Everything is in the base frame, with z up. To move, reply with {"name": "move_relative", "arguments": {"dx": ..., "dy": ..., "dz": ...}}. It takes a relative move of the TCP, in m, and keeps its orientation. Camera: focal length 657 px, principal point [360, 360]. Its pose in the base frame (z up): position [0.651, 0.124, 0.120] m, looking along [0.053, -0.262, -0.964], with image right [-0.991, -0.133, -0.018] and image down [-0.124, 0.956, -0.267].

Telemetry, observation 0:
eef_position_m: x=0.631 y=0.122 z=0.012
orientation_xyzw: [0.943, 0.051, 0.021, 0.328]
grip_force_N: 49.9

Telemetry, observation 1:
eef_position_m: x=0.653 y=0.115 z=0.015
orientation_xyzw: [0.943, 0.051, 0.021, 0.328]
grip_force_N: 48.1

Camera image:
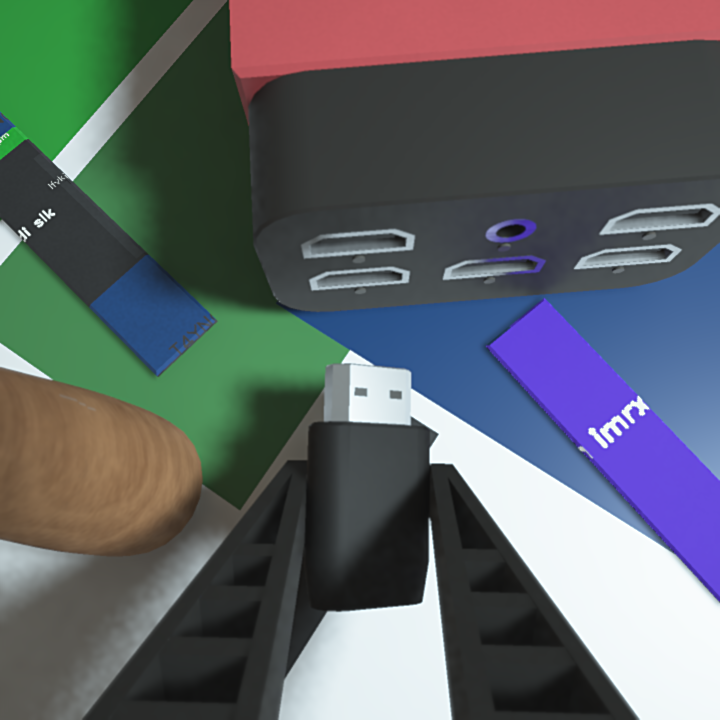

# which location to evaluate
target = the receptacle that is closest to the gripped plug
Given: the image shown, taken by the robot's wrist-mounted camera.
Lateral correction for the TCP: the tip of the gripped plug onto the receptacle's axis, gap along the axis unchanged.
{"name": "move_relative", "arguments": {"dx": 0.001, "dy": 0.000, "dz": -0.004}}
